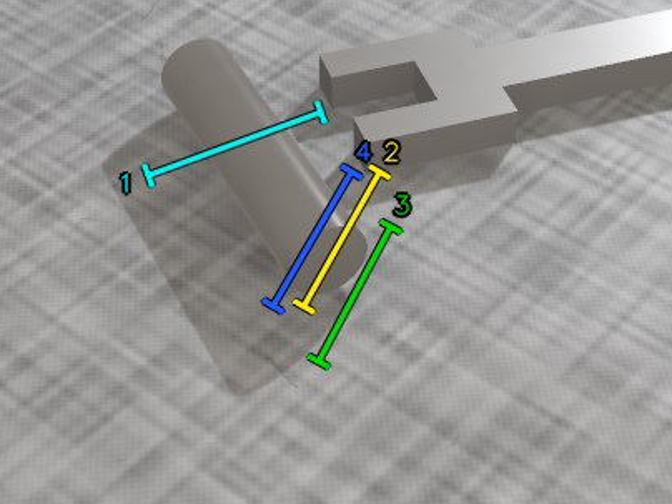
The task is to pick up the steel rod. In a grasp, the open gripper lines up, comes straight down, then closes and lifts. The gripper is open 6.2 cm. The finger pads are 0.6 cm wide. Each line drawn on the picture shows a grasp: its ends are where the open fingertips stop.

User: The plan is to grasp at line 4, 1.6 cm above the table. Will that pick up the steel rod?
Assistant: No
